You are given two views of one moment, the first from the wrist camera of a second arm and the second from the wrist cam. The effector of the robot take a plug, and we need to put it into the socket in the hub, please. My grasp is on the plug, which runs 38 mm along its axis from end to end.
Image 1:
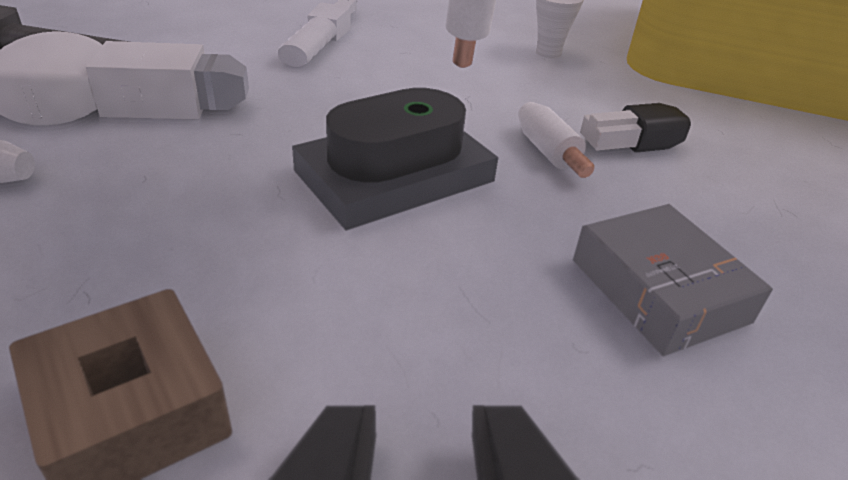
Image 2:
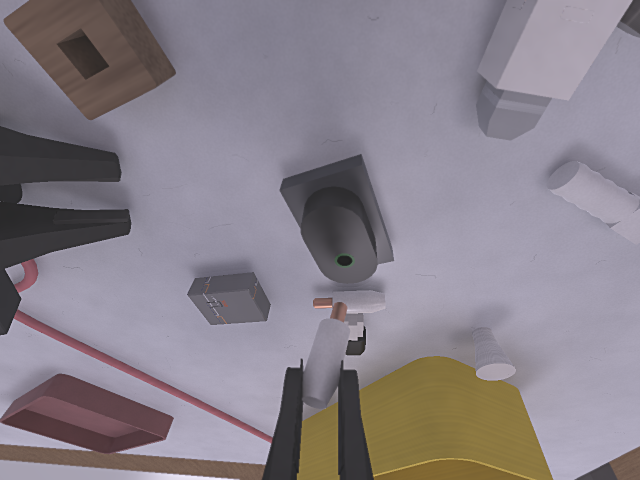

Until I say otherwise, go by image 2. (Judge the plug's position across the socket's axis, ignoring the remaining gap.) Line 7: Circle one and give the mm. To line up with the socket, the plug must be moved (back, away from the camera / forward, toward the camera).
Forward, toward the camera, 11.1 mm
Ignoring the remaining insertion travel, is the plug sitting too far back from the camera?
Yes.
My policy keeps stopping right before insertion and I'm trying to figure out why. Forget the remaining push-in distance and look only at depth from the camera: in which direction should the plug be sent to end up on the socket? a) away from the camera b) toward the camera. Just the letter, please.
b
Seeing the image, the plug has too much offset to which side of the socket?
The left
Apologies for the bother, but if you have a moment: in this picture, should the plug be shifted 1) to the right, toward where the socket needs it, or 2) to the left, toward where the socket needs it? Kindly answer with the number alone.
1
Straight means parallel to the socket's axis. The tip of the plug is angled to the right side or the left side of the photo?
It is angled to the right side.
